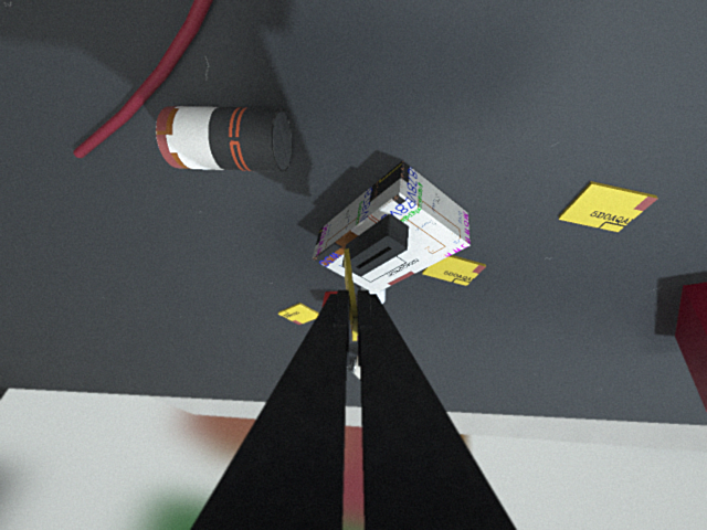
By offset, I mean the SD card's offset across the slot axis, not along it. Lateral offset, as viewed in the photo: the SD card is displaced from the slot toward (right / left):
Left

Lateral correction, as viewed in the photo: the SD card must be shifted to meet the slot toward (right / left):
Right

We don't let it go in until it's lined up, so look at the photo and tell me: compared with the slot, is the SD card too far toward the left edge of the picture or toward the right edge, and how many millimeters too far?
Toward the left edge, 11.7 mm

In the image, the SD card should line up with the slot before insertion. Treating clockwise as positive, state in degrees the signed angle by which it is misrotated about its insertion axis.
-38°

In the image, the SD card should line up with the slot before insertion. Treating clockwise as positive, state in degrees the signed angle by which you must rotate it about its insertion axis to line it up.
+38°

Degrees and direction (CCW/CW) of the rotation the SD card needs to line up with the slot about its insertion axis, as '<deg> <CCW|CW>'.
38 CW

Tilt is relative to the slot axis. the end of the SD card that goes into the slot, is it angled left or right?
left

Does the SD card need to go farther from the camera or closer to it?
Farther from the camera, by 5.3 mm.

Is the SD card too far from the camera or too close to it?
Too close to the camera, by 5.3 mm.

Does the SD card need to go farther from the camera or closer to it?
Farther from the camera, by 5.3 mm.
